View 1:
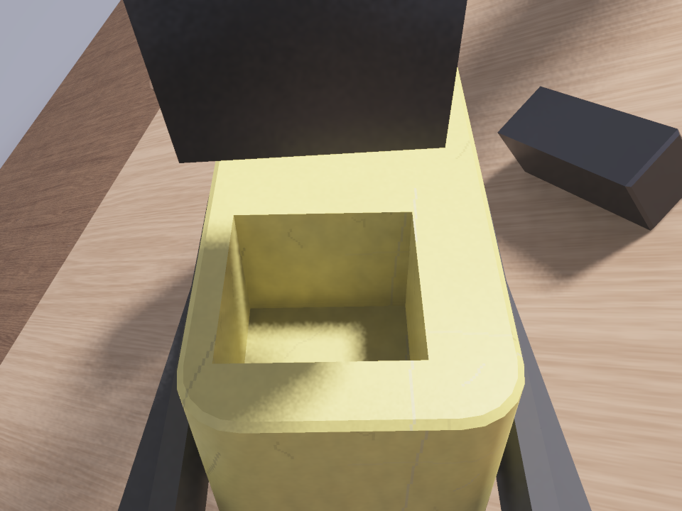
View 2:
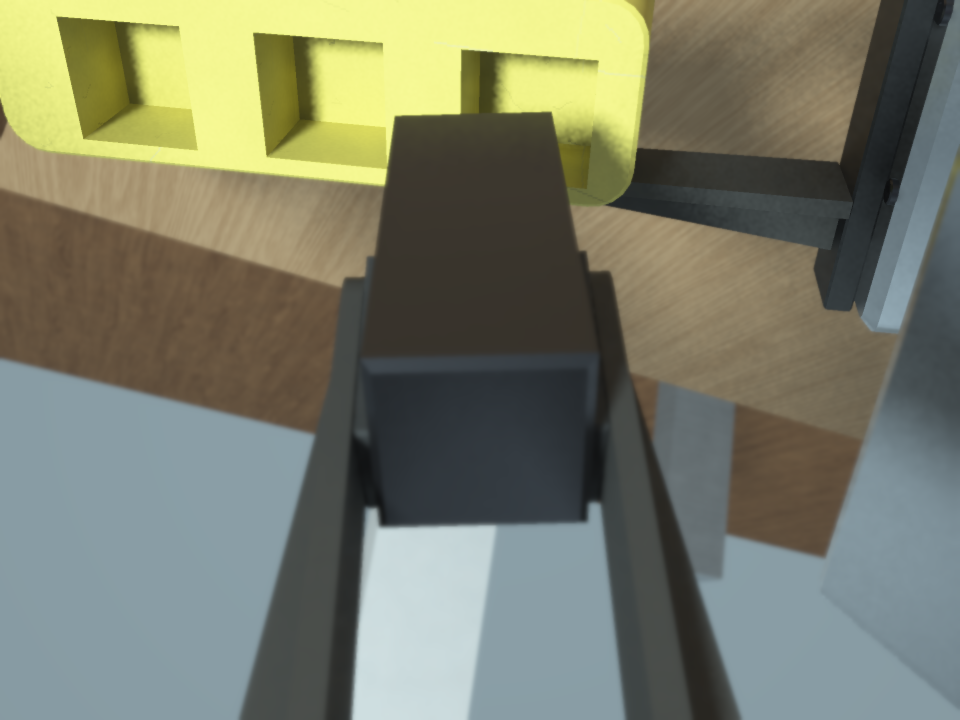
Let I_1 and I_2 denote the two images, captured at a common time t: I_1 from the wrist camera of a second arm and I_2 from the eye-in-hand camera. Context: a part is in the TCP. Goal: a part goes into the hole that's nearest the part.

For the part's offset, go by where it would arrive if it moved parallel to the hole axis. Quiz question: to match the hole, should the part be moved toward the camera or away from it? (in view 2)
Toward it

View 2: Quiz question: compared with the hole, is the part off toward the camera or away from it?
Away from it

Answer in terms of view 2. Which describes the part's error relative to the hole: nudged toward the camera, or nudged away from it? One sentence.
It's nudged away from the camera.

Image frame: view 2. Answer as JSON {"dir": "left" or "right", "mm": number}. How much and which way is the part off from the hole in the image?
{"dir": "left", "mm": 4.1}

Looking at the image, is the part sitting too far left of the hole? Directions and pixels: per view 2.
Yes

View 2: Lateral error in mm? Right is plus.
-4.1 mm

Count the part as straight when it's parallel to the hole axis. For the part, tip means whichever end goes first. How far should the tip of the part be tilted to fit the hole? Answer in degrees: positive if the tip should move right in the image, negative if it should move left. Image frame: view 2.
+11°

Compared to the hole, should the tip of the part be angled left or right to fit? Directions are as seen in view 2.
Right.

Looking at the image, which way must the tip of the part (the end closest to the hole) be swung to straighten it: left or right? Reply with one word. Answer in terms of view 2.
right

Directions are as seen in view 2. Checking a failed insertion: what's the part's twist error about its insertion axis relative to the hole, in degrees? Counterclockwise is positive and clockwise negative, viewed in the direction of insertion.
2°
